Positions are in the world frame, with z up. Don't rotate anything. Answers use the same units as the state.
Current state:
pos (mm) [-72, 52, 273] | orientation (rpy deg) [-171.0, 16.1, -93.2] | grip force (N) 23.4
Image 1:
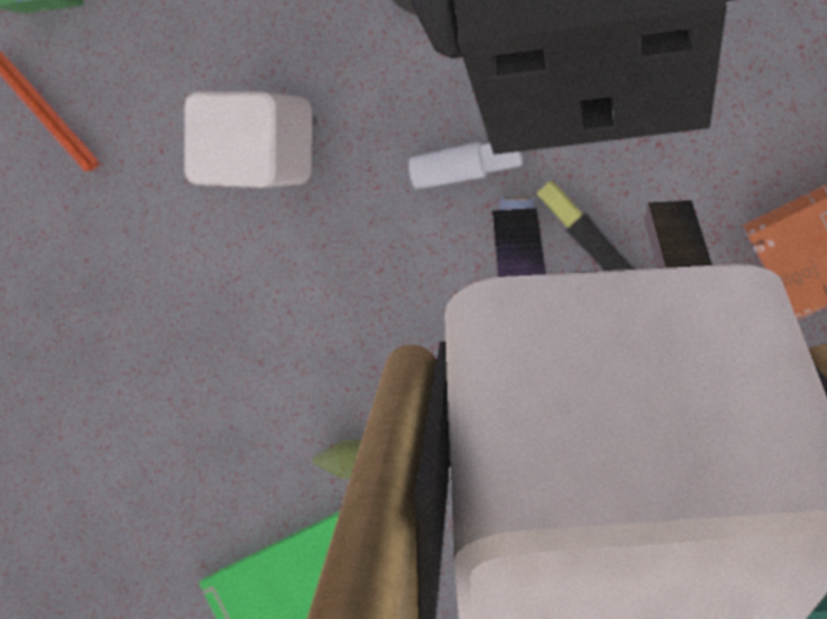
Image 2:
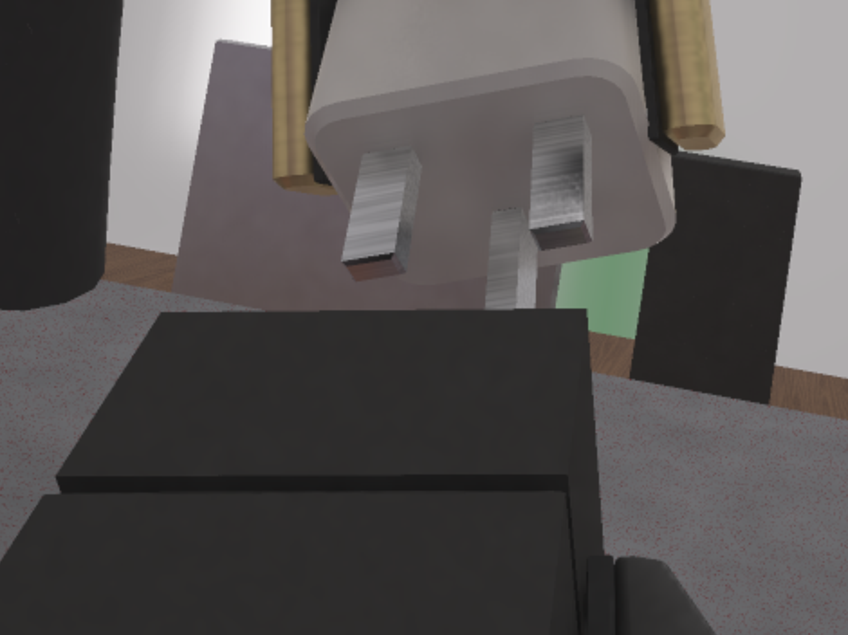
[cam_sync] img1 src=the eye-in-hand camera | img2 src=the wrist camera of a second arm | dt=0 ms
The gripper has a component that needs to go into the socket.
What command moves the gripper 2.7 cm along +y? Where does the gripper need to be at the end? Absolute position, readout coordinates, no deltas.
[-72, 79, 273]
